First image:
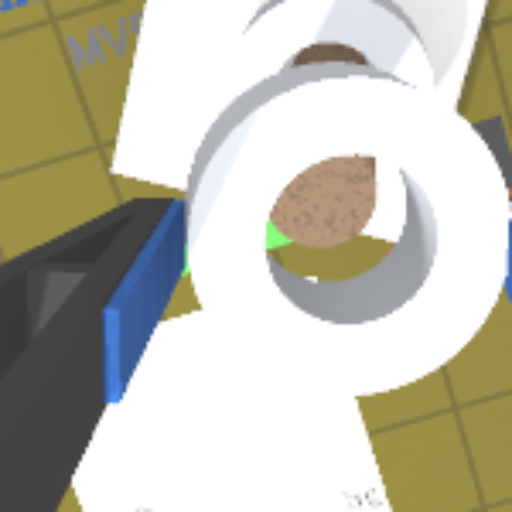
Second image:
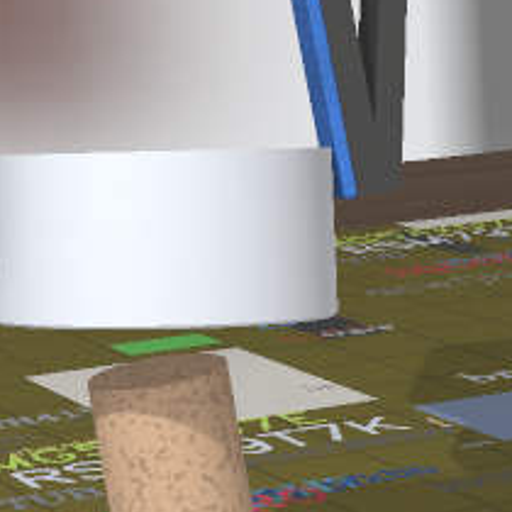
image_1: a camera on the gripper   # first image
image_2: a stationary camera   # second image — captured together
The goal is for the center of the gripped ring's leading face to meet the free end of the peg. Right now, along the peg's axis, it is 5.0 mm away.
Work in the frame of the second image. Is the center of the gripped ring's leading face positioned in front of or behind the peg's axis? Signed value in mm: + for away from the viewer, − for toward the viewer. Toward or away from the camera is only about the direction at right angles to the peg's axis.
+0.2
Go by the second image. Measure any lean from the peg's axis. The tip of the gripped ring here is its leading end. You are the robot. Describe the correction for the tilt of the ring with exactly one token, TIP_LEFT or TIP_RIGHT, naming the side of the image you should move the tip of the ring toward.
TIP_RIGHT
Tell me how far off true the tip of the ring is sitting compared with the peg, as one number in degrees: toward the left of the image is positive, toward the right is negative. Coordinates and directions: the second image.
8°
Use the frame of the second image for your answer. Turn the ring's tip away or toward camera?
away
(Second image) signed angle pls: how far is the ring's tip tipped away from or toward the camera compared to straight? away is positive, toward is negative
-7°
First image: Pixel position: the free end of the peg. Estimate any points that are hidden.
(319, 194)
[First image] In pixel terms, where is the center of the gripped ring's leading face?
(330, 207)
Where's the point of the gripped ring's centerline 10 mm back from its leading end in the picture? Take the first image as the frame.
(343, 227)
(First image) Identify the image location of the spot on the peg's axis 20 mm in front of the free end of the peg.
(314, 252)
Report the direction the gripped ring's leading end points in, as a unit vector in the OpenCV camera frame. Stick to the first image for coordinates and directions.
[-0.09, -0.19, 0.98]
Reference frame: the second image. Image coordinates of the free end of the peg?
(156, 371)
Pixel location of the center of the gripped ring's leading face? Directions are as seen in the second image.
(161, 317)
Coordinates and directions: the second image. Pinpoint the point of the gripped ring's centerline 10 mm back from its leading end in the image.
(158, 212)
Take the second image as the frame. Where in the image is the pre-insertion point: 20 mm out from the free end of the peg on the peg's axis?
(121, 166)
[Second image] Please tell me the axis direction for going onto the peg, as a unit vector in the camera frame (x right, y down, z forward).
[0.17, 0.98, 0.01]
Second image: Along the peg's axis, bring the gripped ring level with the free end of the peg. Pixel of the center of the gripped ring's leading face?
(170, 368)
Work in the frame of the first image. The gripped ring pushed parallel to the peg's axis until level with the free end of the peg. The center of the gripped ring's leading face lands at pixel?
(331, 193)
